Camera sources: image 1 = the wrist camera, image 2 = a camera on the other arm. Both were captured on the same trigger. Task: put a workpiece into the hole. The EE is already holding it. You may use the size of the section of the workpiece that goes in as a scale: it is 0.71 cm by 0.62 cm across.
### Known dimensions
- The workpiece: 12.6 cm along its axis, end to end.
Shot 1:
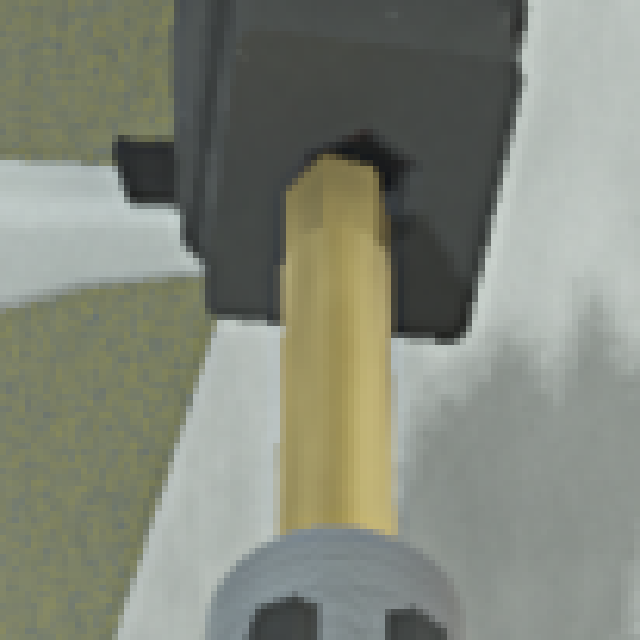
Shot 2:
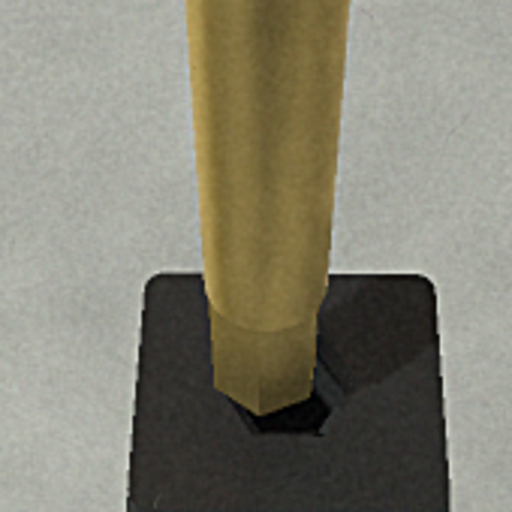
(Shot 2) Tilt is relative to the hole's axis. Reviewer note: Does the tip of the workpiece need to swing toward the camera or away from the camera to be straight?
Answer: The tip needs to swing 4° toward the camera.
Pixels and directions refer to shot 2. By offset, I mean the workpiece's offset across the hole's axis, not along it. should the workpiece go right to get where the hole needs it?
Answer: yes
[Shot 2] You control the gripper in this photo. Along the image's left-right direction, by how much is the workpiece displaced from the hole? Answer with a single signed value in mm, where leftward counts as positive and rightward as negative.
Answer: +1.6 mm
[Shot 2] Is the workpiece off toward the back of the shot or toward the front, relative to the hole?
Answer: Toward the front
